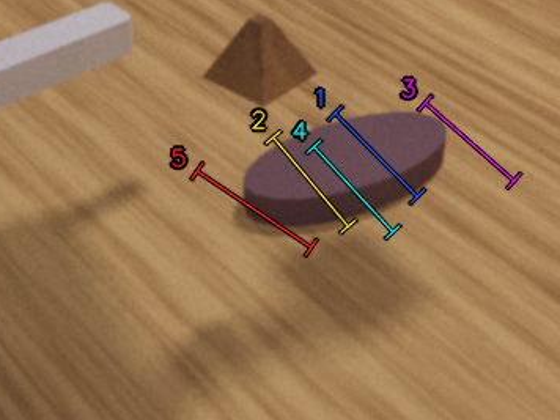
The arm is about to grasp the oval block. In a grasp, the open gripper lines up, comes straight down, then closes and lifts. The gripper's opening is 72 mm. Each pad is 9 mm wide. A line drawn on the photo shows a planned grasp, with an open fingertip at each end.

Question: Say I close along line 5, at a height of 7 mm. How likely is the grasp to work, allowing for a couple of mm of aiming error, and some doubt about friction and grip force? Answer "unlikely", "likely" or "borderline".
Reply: unlikely
